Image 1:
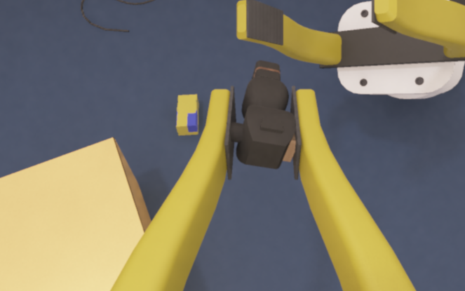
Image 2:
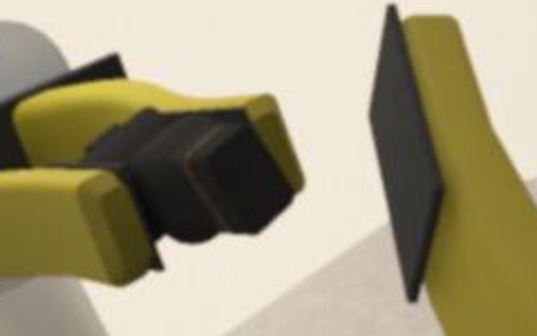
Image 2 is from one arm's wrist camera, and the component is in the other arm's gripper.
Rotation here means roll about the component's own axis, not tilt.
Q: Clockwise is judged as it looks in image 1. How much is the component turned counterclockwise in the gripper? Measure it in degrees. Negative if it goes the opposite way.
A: -14
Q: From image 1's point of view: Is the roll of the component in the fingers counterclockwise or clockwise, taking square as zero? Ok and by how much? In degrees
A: 14° clockwise
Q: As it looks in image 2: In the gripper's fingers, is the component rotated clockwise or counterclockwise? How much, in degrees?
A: 14° counterclockwise
